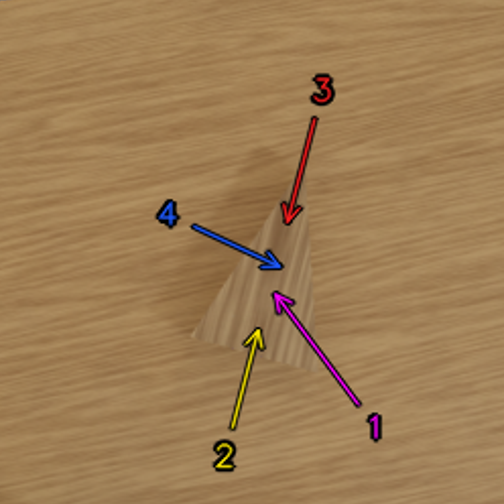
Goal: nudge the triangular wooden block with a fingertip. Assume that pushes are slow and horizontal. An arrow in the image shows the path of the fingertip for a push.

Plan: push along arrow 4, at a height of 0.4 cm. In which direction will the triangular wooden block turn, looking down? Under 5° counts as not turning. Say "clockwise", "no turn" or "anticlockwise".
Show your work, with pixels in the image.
The push goes from [193, 226] to [279, 266].
In the image, it goes mostly right.
The center of mass is at [269, 289].
The push's line passes above the center of mass.
Pushing right, above the center of mass, turns it clockwise.
Answer: clockwise
